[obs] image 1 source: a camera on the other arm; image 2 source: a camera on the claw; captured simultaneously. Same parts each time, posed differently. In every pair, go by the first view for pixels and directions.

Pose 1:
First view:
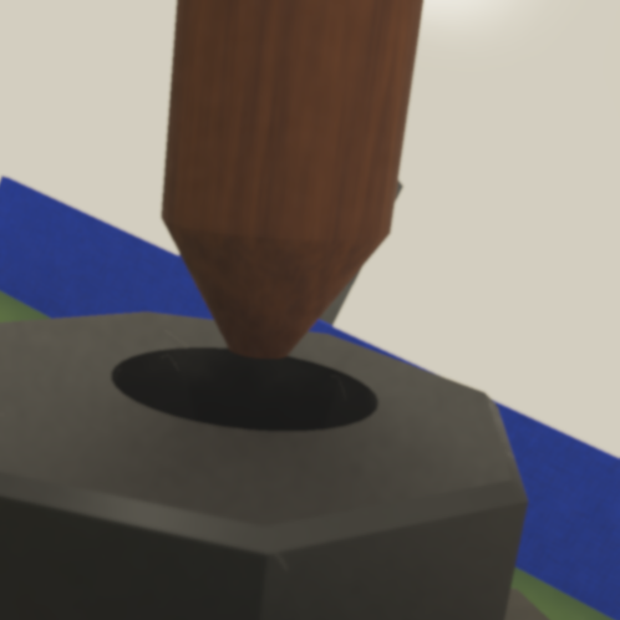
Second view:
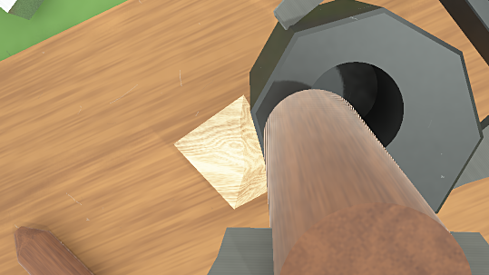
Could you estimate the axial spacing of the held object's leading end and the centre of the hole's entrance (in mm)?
0.2

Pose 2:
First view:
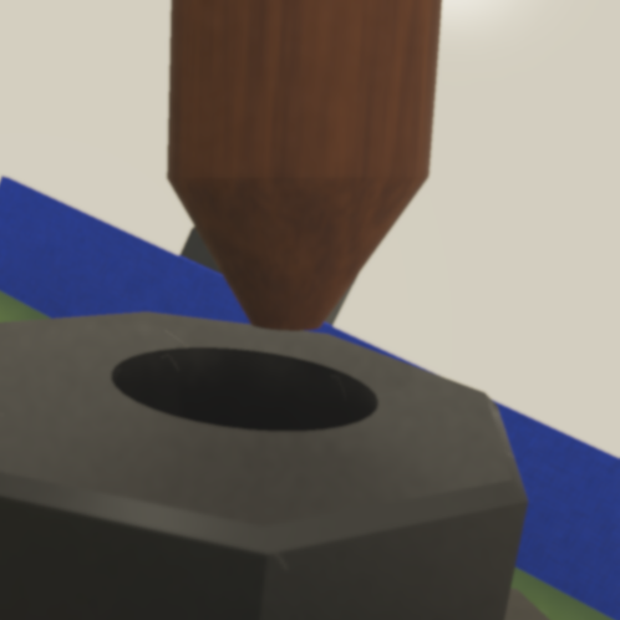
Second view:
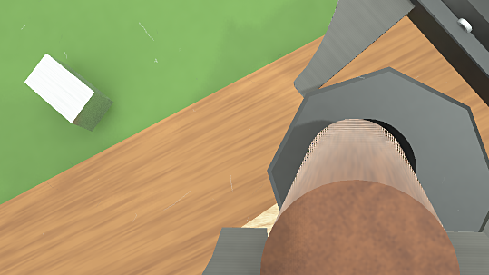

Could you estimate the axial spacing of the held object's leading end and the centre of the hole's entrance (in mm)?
6.0

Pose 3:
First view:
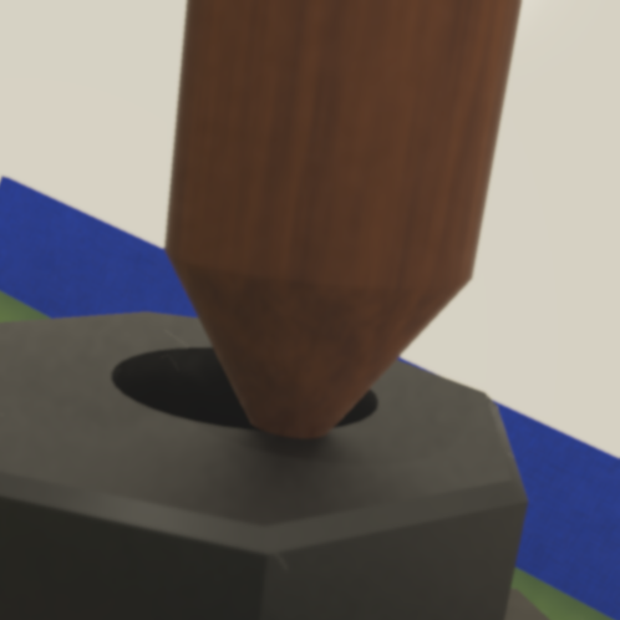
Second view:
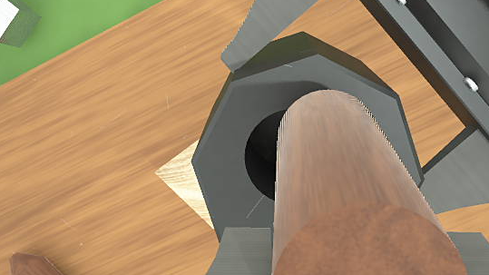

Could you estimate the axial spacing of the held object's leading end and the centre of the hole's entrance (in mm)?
0.3

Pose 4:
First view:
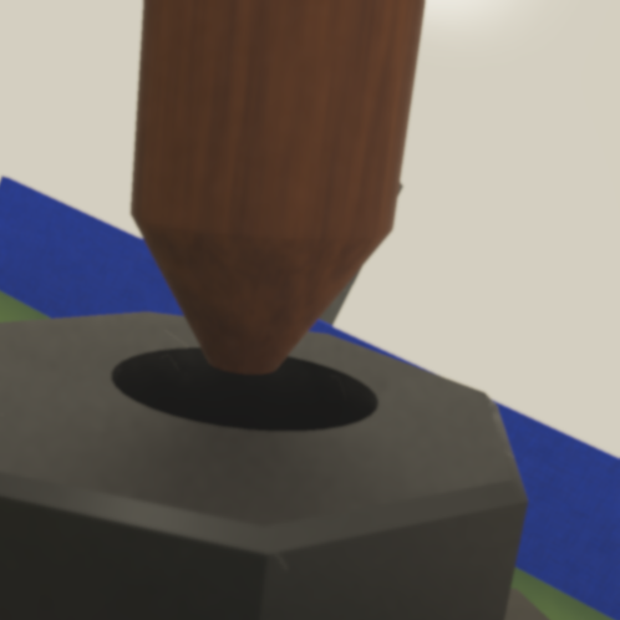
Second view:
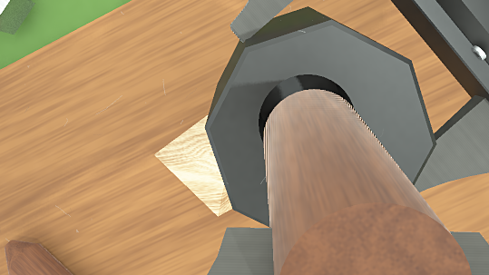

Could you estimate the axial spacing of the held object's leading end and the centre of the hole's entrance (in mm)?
2.1

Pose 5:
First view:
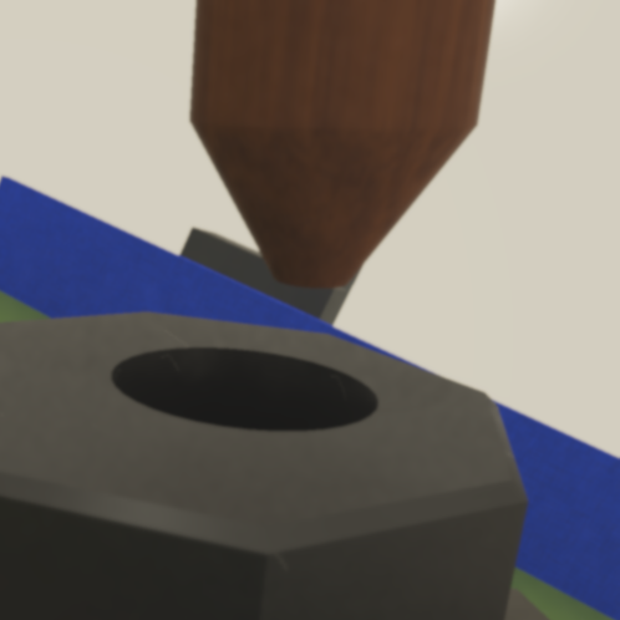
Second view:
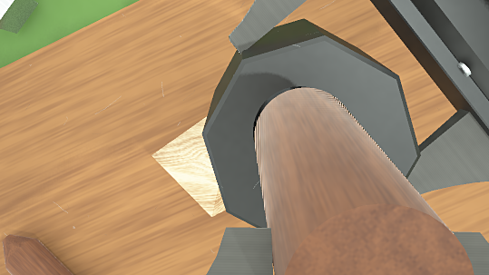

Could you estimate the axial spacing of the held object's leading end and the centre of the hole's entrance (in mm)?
11.5

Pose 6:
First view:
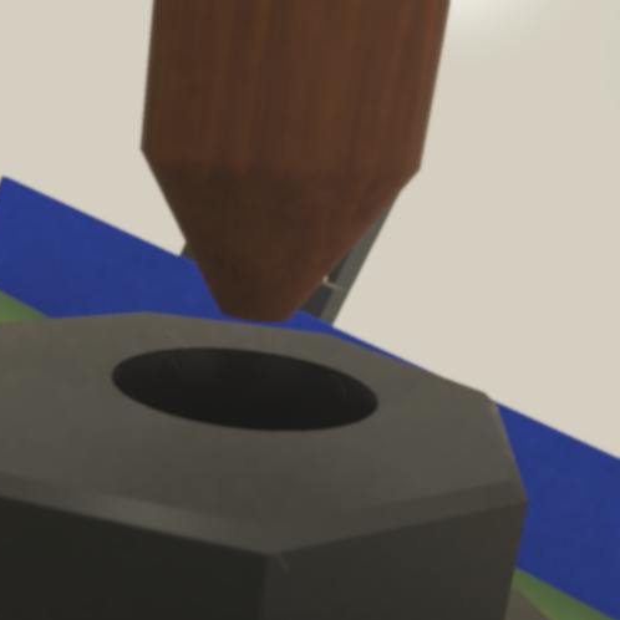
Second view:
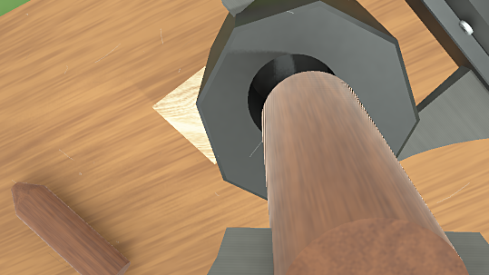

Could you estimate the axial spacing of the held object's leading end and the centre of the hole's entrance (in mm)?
8.3
